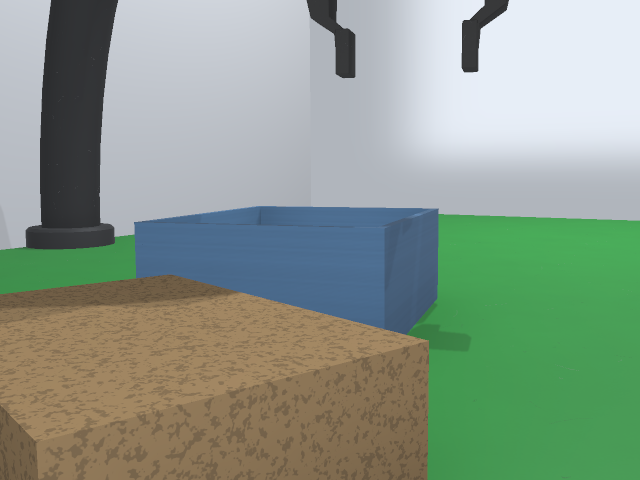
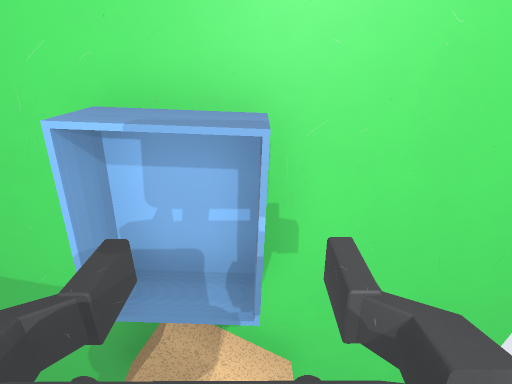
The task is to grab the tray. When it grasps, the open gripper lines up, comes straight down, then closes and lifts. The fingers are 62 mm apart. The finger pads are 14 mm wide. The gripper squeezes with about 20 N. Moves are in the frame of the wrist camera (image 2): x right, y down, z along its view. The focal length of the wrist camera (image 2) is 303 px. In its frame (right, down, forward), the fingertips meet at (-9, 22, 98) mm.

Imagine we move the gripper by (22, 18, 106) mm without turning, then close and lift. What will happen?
It's held firmly, and lifts cleanly.

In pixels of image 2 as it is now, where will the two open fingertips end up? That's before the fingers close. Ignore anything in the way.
(230, 251) and (322, 250)

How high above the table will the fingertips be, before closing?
42 mm

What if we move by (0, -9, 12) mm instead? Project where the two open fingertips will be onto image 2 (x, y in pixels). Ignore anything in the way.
(147, 229) and (317, 227)

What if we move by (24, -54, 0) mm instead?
(206, 93) and (398, 90)

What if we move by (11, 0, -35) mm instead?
(116, 298) and (415, 295)

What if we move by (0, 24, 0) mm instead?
(133, 334) and (325, 332)

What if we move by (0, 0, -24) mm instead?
(94, 283) and (347, 281)

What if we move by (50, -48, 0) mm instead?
(287, 113) and (479, 111)

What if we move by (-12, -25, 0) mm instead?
(98, 185) and (289, 183)
